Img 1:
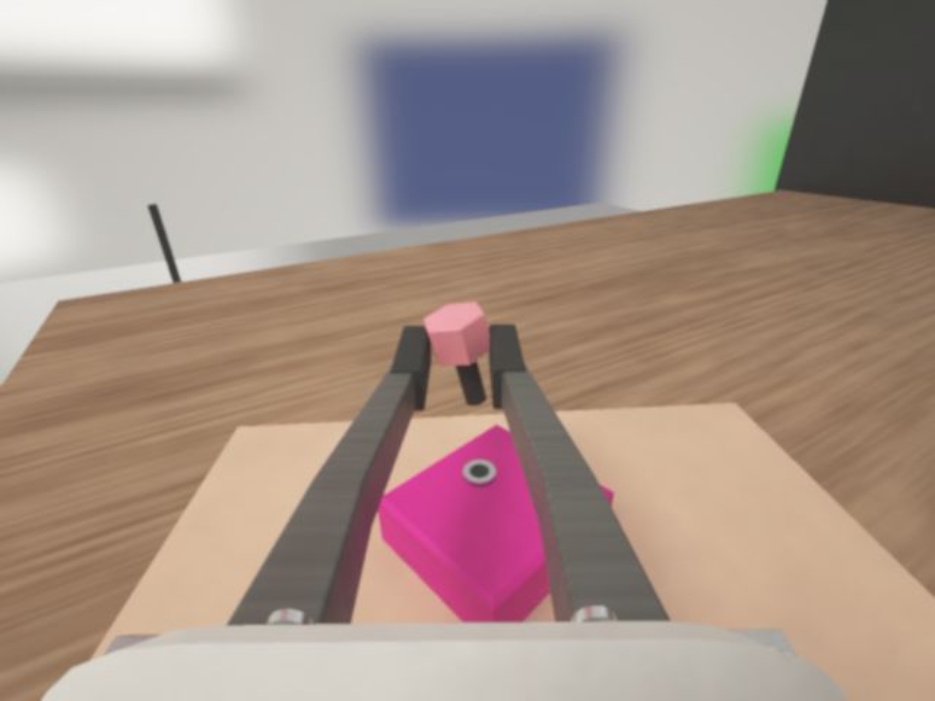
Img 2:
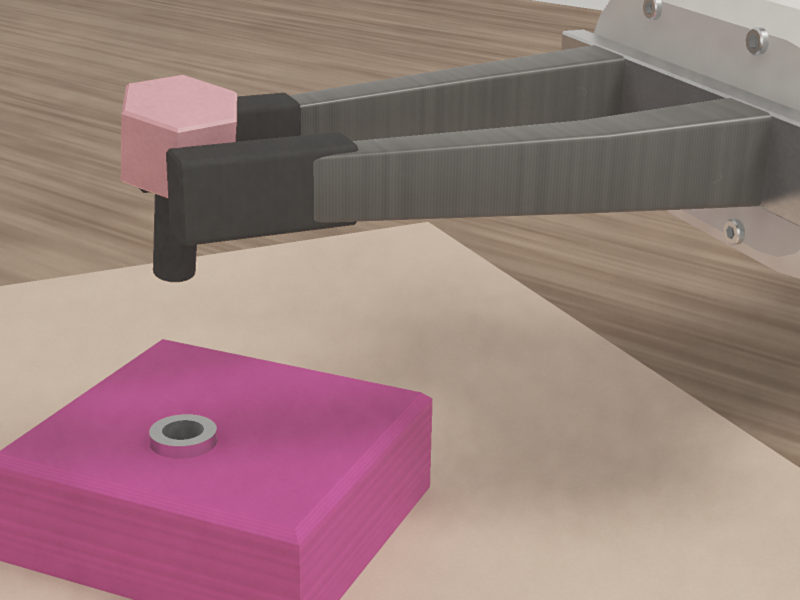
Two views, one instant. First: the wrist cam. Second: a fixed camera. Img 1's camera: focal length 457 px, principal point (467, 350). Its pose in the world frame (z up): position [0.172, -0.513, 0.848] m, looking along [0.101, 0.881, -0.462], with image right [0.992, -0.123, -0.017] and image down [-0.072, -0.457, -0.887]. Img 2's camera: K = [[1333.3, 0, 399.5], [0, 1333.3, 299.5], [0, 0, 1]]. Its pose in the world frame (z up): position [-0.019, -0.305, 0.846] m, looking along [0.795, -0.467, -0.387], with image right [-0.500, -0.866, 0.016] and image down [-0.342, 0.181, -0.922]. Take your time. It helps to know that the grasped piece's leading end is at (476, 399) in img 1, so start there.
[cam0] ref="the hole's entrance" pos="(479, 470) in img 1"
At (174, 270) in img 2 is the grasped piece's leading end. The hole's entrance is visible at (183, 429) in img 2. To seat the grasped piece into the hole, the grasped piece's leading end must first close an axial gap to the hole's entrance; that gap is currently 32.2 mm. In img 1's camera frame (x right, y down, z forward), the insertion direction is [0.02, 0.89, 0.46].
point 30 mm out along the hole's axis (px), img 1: (479, 405)
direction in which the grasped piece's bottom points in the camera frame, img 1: [0.23, 0.85, 0.47]
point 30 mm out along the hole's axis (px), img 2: (175, 280)
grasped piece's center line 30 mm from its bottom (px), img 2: (180, 117)
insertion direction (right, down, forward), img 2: [-0.02, 0.92, 0.39]
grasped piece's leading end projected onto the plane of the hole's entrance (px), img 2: (182, 432)
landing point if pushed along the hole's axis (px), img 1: (476, 470)
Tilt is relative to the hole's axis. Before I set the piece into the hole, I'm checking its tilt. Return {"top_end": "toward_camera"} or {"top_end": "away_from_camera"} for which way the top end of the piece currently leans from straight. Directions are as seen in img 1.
{"top_end": "toward_camera"}
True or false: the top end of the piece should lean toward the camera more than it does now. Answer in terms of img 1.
False
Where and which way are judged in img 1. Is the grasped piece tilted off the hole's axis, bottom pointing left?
no
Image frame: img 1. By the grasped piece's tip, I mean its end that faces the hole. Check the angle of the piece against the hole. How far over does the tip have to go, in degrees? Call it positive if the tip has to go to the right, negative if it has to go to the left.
-12°
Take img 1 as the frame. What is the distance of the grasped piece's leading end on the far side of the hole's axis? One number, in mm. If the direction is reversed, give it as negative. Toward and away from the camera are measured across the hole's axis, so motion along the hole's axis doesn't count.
0
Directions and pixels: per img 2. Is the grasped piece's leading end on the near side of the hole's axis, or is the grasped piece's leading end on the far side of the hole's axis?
near side
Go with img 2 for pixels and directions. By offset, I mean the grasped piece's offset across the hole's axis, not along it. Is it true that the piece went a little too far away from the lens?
No
